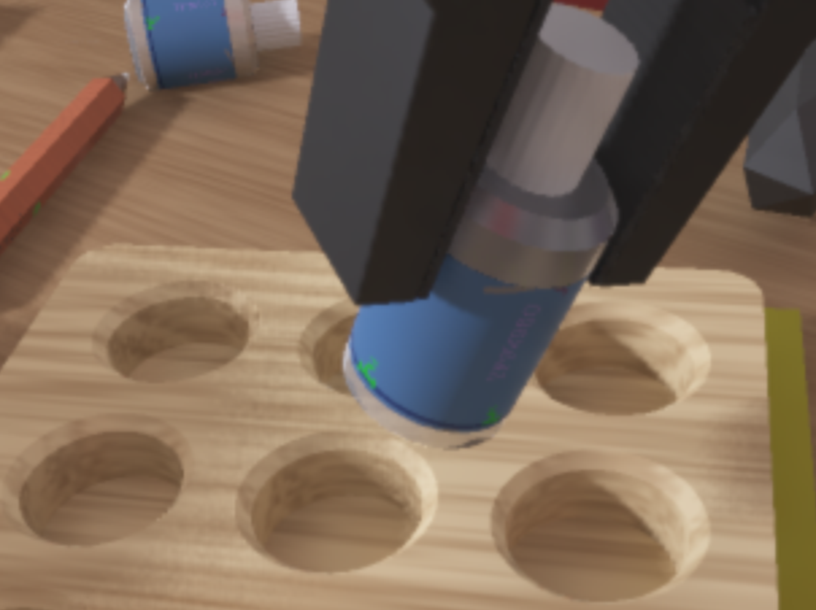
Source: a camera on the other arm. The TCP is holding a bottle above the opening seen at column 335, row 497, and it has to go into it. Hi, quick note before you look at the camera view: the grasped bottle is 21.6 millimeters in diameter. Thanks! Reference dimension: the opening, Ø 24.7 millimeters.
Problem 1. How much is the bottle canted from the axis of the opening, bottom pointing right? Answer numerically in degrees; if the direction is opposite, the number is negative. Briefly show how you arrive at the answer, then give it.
Bottom at (421, 394)
30 mm back along its center line: (519, 180)
If it were straight, that would be at (411, 155)
The difference has a component of 105.5 px right
At about 9.93 px/mm, that's 105.5 / 9.93 = 10.6 mm
Its top leans asin(10.6 / 30) = 21° that way, so its bottom points left
Final answer: -21
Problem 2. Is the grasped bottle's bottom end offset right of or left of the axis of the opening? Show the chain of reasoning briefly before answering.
Bottom at (421, 394), opening at (335, 497)
Gap along the axis ≈ 17.4 mm
Pushed straight in, it lands at (426, 495)
Its miss has a component of 90.2 px right
Scale that way ≈ 7.15 px/mm
Offset = 90.2 / 7.15 = 12.6 mm
Final answer: right
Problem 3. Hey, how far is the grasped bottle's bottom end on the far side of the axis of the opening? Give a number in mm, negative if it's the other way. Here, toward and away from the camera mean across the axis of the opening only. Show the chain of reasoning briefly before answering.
Bottom at (421, 394), opening at (335, 497)
Gap along the axis ≈ 17.4 mm
Pushed straight in, it lands at (426, 495)
Its miss has a component of 6.0 px closer to the camera
Scale that way ≈ 5.0 px/mm
Offset = 6.0 / 5.0 = 1.2 mm
Final answer: -1.2
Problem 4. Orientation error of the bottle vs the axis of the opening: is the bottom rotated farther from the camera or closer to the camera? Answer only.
farther
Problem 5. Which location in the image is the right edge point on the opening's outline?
(422, 489)
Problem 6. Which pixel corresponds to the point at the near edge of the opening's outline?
(339, 562)
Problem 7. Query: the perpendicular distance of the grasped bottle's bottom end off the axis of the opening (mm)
12.7 mm
